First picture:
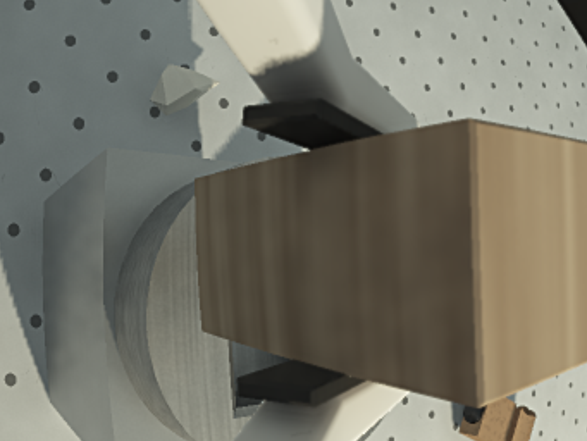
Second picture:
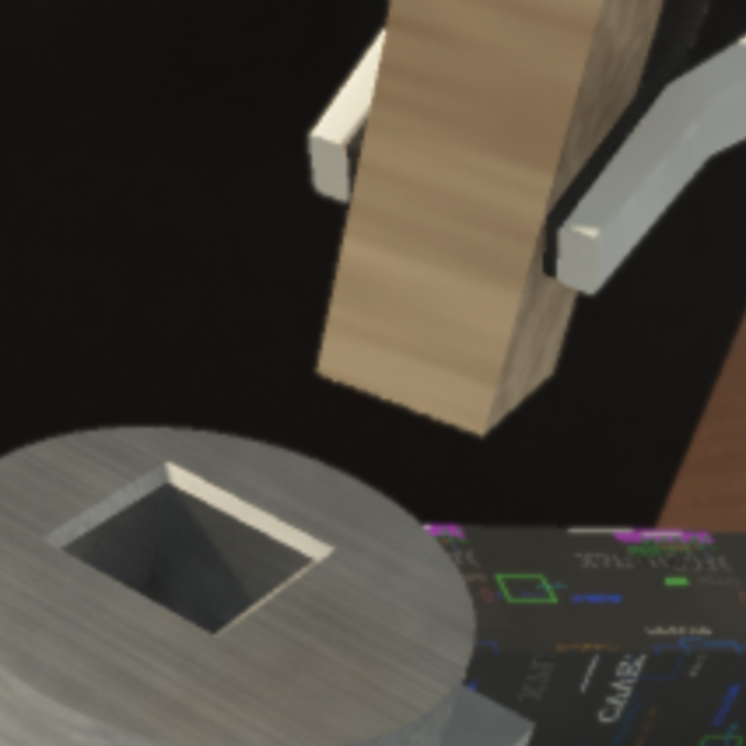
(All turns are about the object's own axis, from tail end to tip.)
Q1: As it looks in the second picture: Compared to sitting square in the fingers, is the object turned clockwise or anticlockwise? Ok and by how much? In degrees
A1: anticlockwise, 4°
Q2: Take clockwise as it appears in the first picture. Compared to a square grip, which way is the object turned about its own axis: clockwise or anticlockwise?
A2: anticlockwise
